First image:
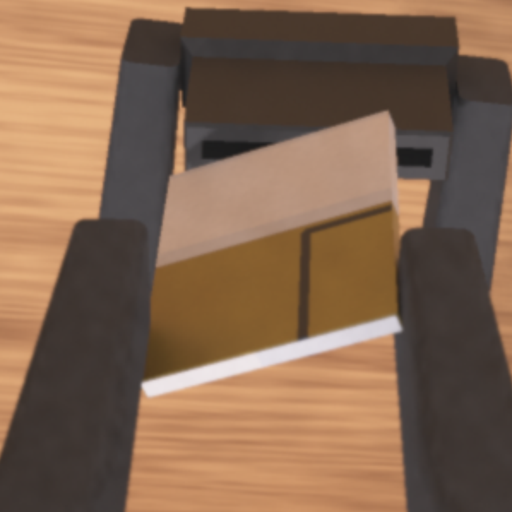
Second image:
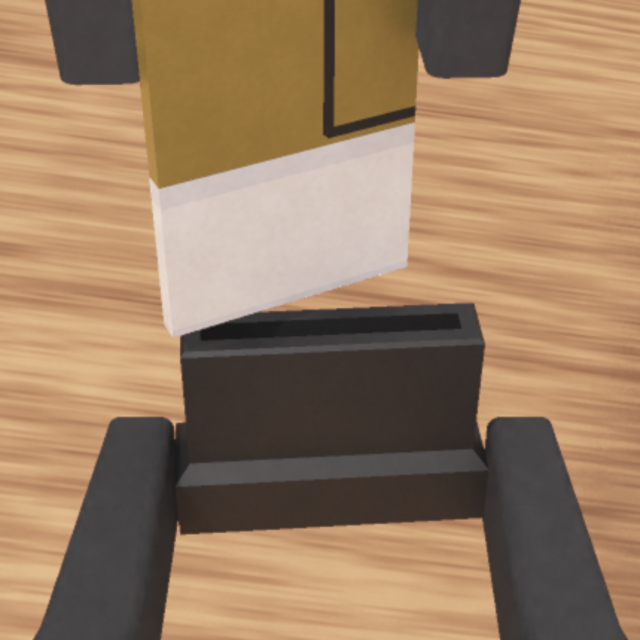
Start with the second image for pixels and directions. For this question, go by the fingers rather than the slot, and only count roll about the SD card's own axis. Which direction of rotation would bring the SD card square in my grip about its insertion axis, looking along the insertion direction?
Clockwise
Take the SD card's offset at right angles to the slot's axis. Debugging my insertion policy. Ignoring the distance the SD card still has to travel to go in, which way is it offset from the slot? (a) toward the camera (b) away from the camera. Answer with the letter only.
b
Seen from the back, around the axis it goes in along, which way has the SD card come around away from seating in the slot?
Counterclockwise
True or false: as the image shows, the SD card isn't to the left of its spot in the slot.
False
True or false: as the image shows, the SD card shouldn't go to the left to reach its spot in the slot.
True
